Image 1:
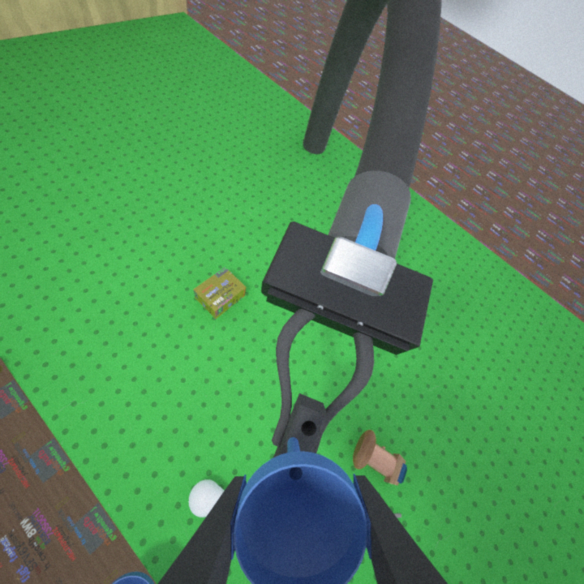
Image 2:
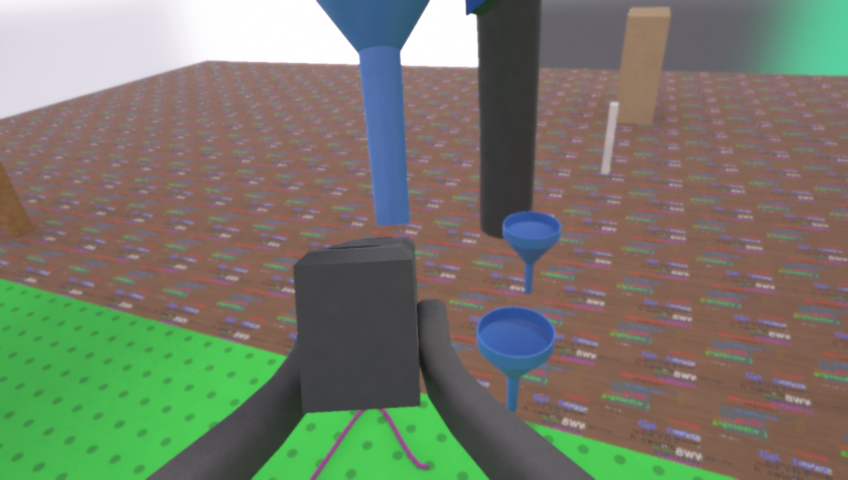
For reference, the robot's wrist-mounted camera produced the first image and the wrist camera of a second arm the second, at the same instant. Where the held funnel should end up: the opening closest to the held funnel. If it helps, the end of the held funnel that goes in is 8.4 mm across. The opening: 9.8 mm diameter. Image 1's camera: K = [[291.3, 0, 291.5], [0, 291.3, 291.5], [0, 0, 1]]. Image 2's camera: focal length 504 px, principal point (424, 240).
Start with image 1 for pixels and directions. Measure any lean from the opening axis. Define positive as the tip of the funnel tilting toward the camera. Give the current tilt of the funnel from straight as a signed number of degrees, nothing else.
-1.6

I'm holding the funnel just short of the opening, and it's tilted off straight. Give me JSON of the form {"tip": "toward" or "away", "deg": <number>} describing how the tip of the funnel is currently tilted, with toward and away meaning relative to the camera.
{"tip": "away", "deg": 1.6}

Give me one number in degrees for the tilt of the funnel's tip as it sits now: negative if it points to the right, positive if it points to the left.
+2.1°

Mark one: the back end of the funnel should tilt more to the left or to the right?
left

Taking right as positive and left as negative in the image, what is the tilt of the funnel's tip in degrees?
-2.1°

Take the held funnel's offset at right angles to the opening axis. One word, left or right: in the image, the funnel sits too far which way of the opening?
left

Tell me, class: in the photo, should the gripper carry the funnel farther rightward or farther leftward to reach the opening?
It should carry it farther rightward.

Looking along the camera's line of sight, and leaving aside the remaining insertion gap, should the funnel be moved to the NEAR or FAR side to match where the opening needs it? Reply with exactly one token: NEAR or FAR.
NEAR

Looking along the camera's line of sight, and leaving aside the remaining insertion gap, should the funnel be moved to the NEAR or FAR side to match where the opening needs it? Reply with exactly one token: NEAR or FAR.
NEAR

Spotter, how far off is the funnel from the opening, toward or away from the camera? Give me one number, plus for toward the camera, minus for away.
-6.4 mm
